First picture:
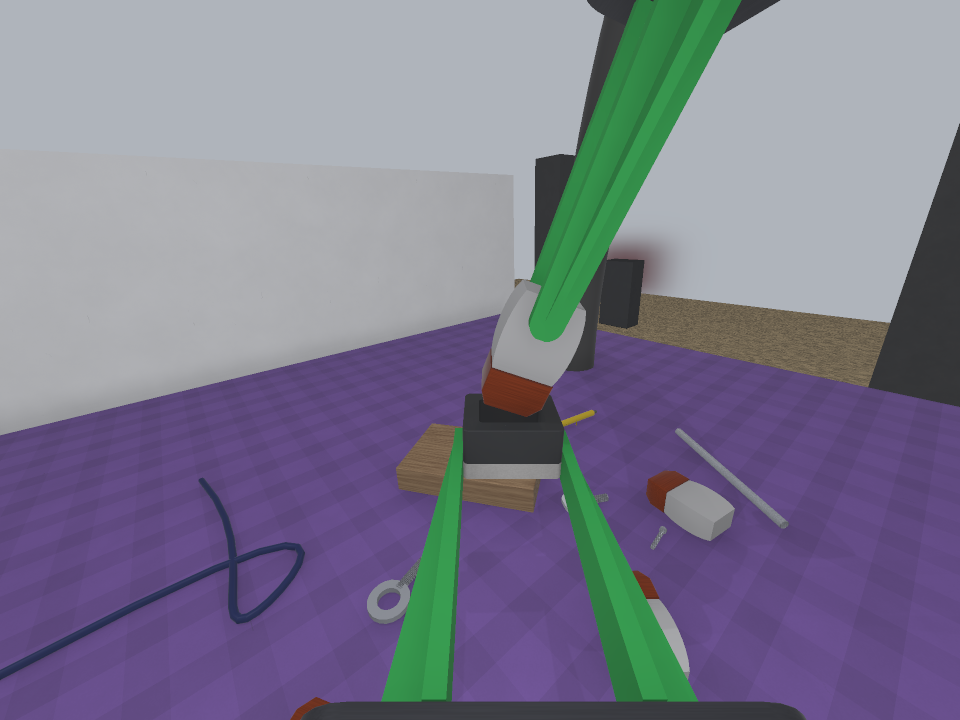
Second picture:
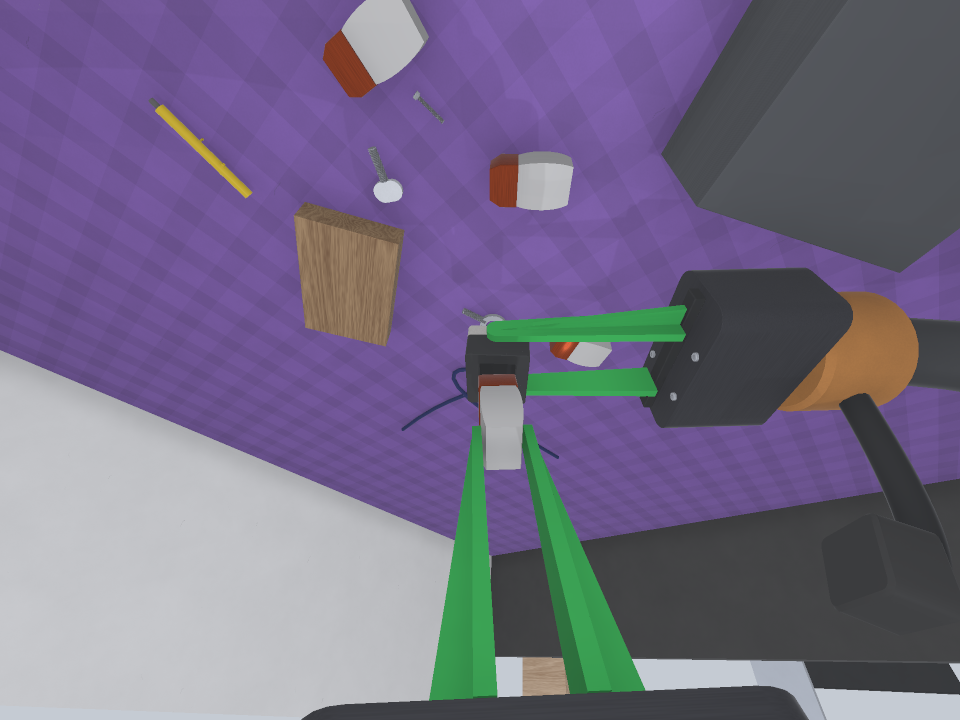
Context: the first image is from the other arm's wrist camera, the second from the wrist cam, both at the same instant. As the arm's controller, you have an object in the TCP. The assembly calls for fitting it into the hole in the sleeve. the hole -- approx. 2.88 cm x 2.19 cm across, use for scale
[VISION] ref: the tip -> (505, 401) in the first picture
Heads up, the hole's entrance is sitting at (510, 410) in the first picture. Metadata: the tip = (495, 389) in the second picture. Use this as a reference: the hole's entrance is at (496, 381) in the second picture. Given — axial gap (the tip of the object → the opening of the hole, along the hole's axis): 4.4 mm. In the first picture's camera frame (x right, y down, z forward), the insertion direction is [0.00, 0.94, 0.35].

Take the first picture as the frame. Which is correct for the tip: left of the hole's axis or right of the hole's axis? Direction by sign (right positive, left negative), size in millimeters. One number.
-3
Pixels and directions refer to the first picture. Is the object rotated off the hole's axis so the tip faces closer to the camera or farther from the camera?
Farther
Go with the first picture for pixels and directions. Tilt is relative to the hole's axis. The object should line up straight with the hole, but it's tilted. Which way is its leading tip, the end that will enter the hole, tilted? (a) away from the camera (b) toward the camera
a
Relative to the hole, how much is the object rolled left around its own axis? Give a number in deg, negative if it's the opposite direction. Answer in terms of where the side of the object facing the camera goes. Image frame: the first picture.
0.0
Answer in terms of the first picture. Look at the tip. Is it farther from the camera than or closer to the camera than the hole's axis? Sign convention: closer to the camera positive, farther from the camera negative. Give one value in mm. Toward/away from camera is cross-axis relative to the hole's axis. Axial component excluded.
0
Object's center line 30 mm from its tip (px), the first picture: (531, 343)
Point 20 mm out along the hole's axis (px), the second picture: (495, 408)
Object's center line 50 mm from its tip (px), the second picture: (503, 445)
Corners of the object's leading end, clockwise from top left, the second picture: (482, 374), (509, 373), (508, 404), (482, 405)
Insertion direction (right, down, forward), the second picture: [0.06, -0.71, 0.70]
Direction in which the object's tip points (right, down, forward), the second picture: [-0.03, -0.44, 0.90]
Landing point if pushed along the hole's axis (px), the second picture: (496, 384)
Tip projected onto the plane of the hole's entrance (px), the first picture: (504, 409)
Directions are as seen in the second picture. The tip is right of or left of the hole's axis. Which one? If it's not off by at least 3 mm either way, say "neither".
neither
